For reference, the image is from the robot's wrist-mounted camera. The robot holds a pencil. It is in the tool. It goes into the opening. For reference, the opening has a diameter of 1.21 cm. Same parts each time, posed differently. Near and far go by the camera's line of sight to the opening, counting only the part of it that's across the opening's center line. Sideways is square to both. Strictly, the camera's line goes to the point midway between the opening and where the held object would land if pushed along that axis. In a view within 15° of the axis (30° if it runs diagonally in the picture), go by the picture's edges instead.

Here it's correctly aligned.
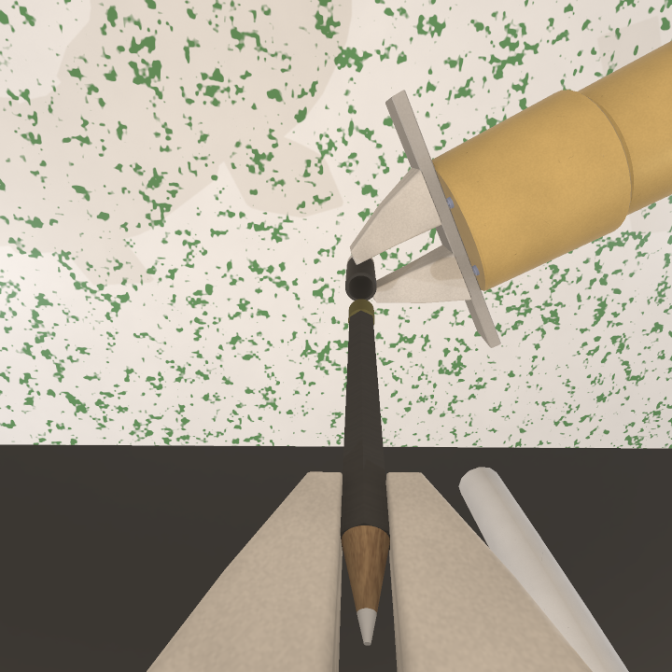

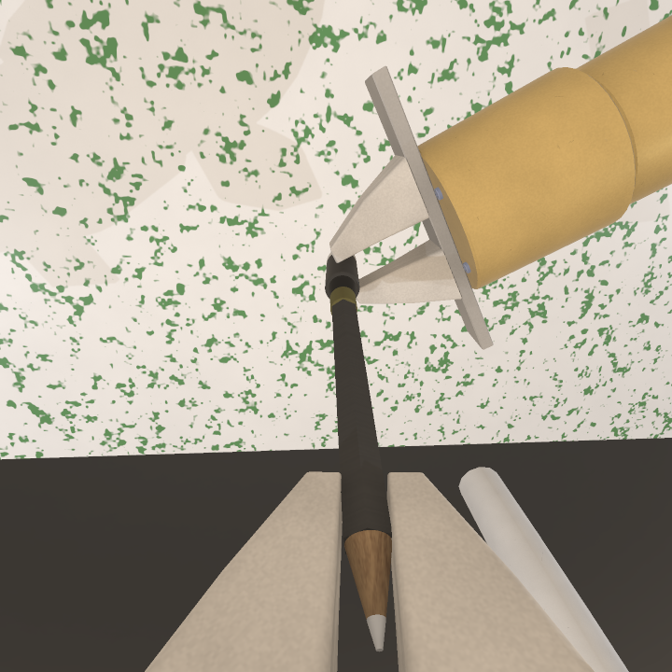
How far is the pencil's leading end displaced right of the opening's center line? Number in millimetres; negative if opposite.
0.0

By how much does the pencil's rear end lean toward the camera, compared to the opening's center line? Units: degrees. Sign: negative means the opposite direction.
-2

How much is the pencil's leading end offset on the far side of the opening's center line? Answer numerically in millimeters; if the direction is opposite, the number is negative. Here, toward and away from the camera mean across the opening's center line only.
0.0
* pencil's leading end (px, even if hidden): (342, 297)
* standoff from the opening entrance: 9.2 mm

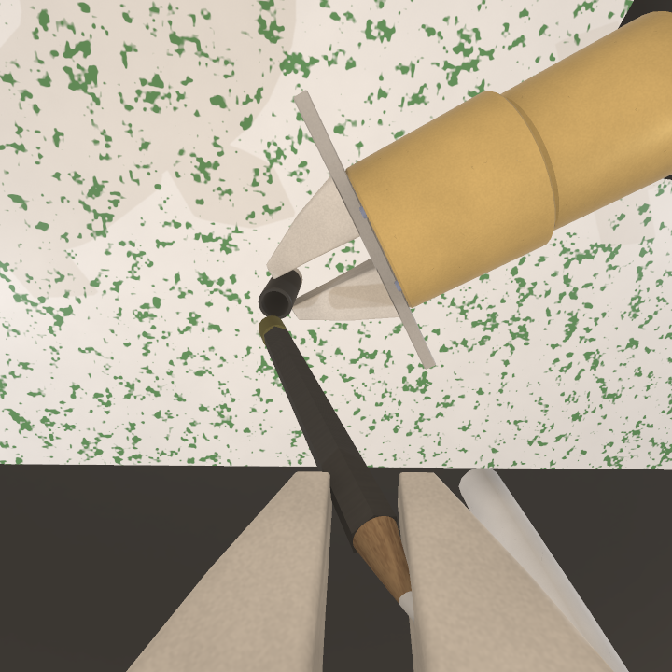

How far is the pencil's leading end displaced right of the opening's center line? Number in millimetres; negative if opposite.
2.5

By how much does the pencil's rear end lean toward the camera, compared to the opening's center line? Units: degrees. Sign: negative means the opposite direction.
13

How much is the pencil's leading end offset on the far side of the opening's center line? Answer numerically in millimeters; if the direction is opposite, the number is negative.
4.4
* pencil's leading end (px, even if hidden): (270, 326)
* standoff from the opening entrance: 12.5 mm
